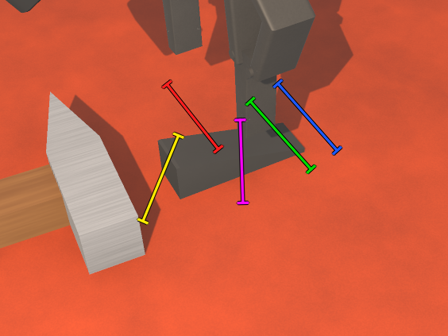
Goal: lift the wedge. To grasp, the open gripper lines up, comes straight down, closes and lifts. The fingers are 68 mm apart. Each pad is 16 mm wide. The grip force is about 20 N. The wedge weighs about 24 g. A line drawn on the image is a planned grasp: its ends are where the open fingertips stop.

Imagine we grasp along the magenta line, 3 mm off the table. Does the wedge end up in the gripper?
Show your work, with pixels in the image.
Open fingertips: (240, 119) and (242, 202)
Way in: clear.
The fingers overlap it by 13 mm from their tips.
Width at the pads: 32 mm
Once gripped, the pads press on it head-on.
Weight: about 24 g
Center of mass: (217, 156), 14 mm horizontally from the middle of where it's gripped
The pads can hold that.
Answer: Yes
